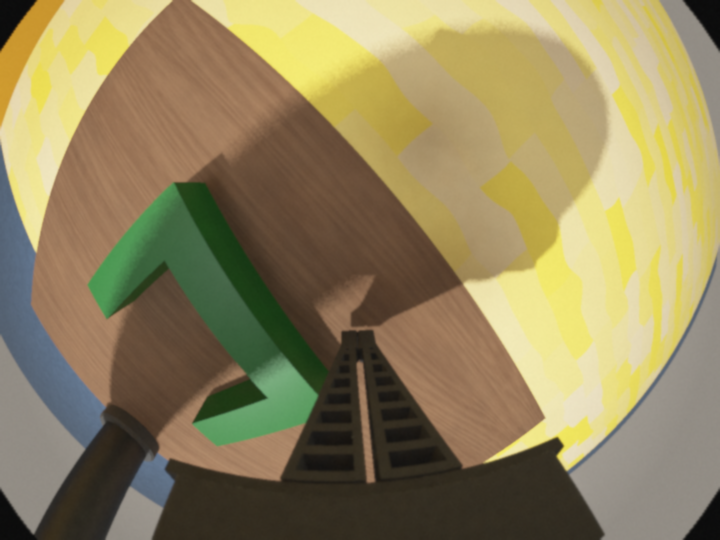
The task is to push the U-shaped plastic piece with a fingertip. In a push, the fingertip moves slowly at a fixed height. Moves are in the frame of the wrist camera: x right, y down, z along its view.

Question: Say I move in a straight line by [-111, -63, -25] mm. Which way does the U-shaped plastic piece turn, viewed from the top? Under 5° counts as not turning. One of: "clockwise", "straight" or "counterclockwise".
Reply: counterclockwise

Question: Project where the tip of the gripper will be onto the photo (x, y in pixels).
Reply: [173, 233]

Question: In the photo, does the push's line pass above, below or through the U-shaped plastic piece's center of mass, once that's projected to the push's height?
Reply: Above it

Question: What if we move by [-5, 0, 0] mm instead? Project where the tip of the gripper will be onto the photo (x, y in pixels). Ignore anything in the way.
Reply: [349, 337]

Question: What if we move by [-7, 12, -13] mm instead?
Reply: [344, 363]
